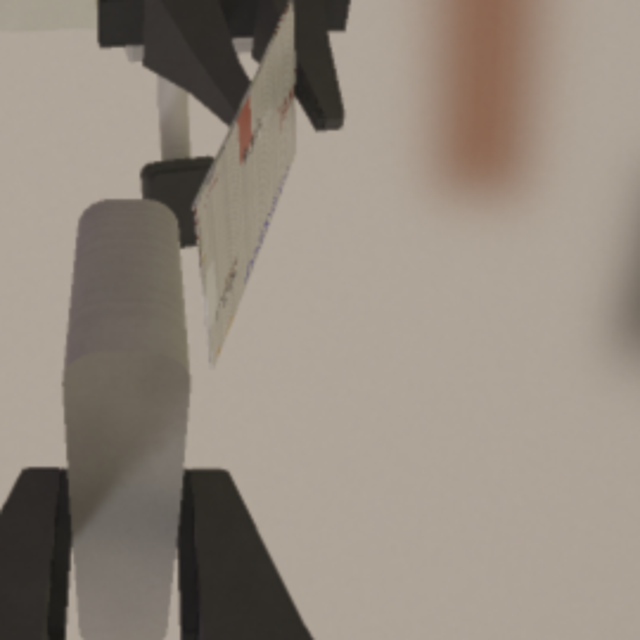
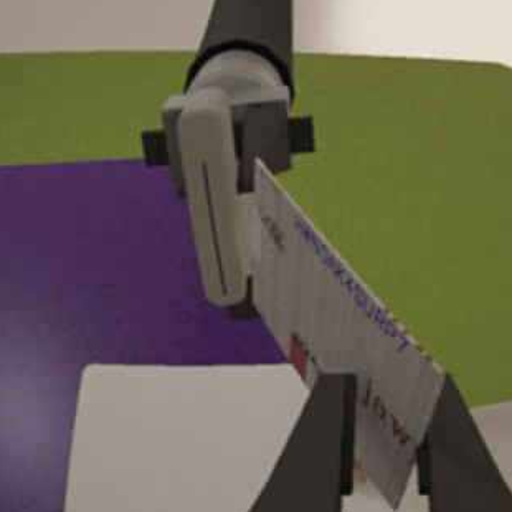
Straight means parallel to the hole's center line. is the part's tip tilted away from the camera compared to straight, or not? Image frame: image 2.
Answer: no

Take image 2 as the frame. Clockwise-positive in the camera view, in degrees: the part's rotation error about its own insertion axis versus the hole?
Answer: 6°

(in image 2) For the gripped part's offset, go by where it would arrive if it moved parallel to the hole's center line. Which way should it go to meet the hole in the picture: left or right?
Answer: Left

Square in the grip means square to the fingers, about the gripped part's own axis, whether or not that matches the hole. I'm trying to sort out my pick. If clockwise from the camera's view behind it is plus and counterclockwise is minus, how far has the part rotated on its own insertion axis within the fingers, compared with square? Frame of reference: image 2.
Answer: 10°

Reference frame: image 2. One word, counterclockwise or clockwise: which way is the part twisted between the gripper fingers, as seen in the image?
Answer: clockwise

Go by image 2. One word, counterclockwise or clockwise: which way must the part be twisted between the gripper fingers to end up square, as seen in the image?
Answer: counterclockwise

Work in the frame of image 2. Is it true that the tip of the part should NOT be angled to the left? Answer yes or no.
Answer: yes

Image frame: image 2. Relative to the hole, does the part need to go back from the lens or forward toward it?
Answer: Back from the lens, 16.1 mm.

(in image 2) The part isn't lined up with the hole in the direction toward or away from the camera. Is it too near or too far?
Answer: Too near
